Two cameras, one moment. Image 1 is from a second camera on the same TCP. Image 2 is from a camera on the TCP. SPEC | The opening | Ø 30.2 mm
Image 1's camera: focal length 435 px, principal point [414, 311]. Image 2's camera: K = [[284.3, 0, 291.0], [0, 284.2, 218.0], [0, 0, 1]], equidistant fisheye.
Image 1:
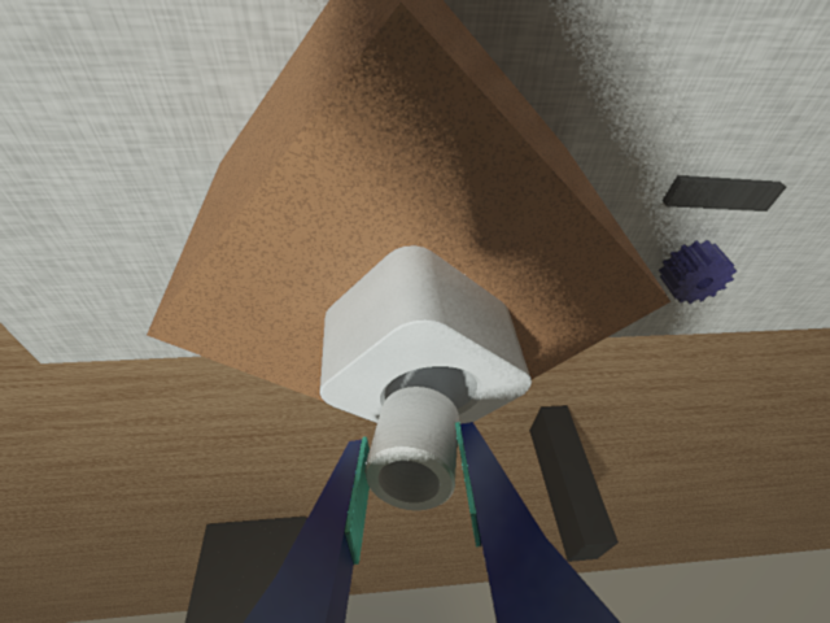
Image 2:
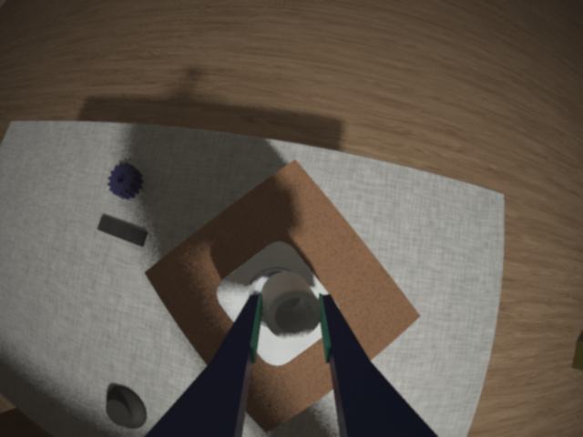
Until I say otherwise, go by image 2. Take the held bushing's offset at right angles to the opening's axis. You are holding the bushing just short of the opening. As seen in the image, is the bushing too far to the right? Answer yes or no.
Yes

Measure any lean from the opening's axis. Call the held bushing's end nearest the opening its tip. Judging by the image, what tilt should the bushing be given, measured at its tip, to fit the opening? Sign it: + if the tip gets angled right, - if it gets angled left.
10°

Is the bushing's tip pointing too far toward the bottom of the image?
No

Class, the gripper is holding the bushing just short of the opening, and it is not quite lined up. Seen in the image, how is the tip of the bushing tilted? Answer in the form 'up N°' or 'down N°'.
up 19°

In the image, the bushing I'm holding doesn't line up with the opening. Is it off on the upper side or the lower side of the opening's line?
upper

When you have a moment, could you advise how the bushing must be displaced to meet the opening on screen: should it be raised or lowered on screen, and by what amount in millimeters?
Lowered, 2 mm

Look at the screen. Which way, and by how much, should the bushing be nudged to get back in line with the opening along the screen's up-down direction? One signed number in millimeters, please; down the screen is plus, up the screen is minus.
+2 mm
